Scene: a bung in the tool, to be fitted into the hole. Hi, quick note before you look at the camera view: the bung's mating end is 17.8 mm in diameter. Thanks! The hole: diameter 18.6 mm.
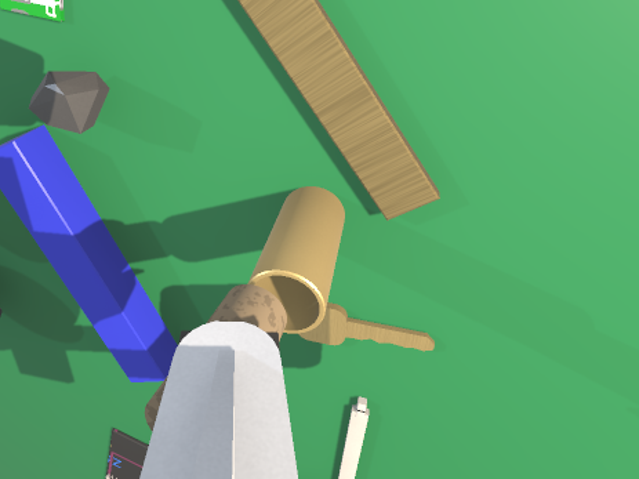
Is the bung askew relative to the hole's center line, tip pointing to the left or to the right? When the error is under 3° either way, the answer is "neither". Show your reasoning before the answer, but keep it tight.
Tip at (255, 310)
10 mm back along its center line: (240, 337)
If it were straight, that would be at (244, 339)
The difference has a component of 4.6 px to the left
At about 4.2 px/mm, that's 4.6 / 4.2 = 1.1 mm
Its tail end leans asin(1.1 / 10) = 6° that way, so its tip points to the right
Answer: Right
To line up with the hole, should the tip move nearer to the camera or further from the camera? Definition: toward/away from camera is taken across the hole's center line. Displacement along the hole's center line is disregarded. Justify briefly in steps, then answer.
Tip at (255, 310), hole at (283, 303)
Gap along the axis ≈ 4.4 mm
Pushed straight in, it lands at (260, 299)
Its miss has a component of 4.5 px further from the camera
Scale that way ≈ 2.76 px/mm
Offset = 4.5 / 2.76 = 1.6 mm
Answer: Nearer
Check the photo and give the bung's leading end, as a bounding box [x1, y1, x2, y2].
[226, 284, 286, 336]
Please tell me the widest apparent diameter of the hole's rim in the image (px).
72
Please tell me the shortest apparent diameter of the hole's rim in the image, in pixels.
52
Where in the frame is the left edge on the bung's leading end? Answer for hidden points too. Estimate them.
(227, 296)
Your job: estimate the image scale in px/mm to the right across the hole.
3.9
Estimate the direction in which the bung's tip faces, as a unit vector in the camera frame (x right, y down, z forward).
[0.42, -0.45, 0.78]
